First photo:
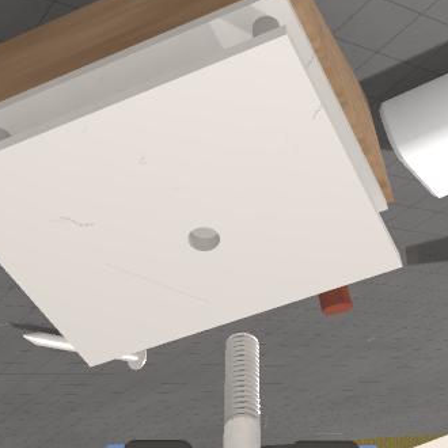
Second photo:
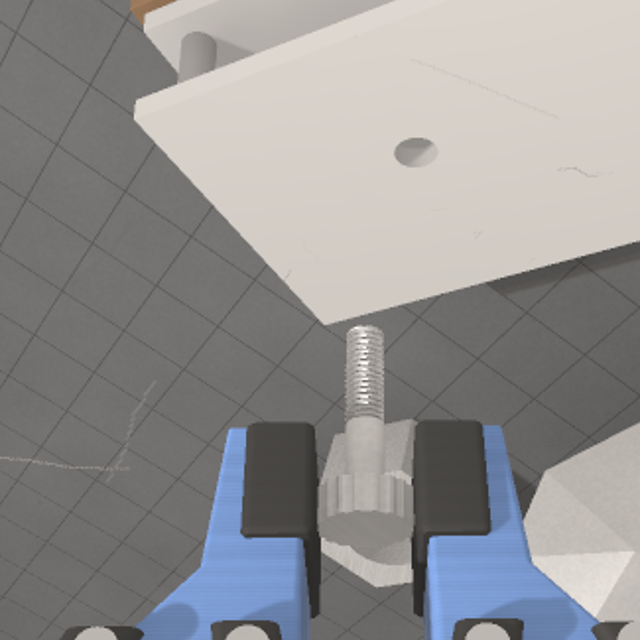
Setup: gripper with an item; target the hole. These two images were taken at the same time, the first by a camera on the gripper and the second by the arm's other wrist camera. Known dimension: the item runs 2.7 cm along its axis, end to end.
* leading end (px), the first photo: (242, 342)
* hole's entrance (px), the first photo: (203, 239)
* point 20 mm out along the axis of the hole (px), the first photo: (197, 330)
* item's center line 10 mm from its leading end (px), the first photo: (242, 405)
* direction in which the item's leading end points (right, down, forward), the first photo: [0.00, -0.48, 0.88]
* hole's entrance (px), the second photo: (416, 152)
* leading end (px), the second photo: (364, 334)
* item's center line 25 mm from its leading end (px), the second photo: (365, 511)
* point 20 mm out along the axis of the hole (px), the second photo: (420, 274)
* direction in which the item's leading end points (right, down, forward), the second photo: [0.00, -0.90, 0.44]
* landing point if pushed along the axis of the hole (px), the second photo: (363, 176)
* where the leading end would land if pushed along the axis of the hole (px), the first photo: (242, 219)
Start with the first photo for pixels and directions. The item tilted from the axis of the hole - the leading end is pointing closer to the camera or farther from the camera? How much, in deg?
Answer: 0°
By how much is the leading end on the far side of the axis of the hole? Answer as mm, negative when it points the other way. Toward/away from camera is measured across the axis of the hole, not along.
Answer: -5
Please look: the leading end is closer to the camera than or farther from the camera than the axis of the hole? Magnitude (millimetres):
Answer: closer, 5 mm
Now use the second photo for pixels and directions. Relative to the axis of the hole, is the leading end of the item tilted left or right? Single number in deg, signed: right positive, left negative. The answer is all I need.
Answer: 0
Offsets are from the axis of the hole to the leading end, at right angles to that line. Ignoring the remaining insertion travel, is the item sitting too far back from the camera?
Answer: Yes.
